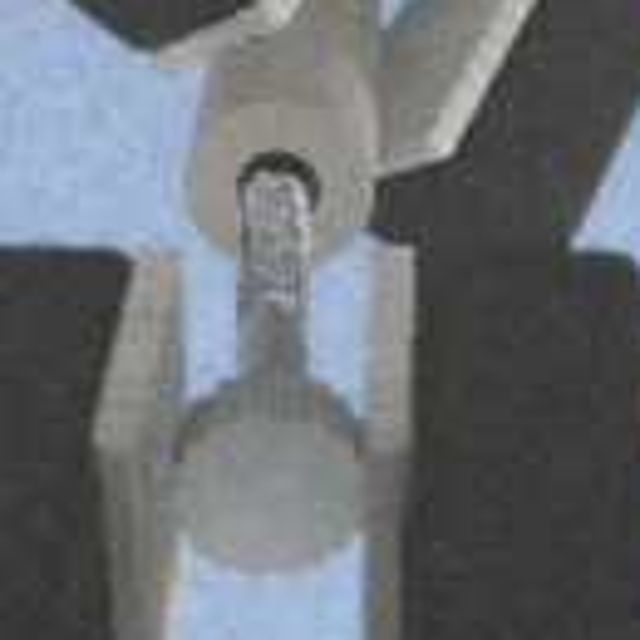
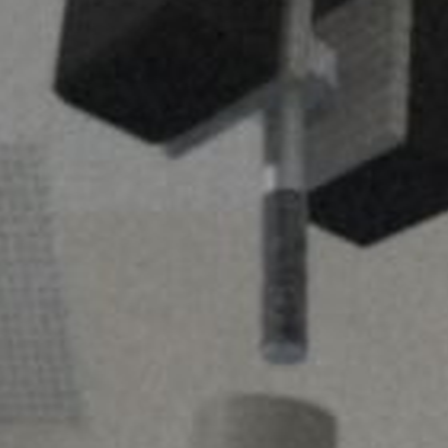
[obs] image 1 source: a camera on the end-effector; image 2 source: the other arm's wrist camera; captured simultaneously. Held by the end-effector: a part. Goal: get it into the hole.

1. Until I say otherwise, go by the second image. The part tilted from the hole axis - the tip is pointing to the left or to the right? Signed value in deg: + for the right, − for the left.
4
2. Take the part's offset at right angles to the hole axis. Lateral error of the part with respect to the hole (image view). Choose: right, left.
Right
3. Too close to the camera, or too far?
Too close.
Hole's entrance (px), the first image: [278, 188]
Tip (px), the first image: [274, 198]
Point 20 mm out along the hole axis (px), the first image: [255, 363]
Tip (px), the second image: [284, 357]
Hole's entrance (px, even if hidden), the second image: [265, 420]
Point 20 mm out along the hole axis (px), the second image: [283, 201]
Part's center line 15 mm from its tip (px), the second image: [284, 193]
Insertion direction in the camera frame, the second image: [-0.04, 0.93, -0.35]
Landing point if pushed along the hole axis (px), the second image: [280, 414]
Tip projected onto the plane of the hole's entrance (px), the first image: [279, 160]
